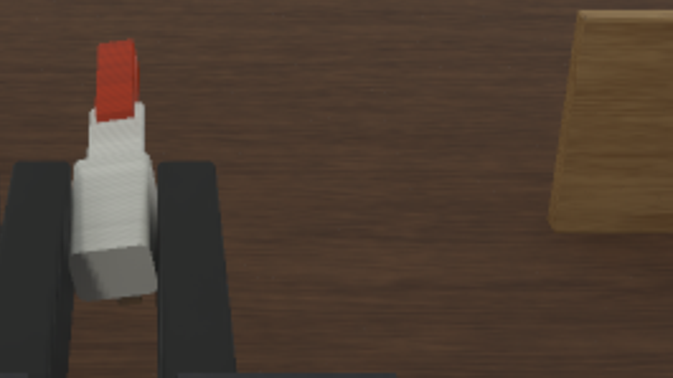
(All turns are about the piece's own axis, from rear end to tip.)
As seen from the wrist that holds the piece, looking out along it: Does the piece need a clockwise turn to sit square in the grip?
Yes

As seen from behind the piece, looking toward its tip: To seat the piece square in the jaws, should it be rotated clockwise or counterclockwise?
Clockwise

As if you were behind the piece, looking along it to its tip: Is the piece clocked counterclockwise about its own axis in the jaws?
Yes

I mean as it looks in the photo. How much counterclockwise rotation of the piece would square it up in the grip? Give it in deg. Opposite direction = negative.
-10
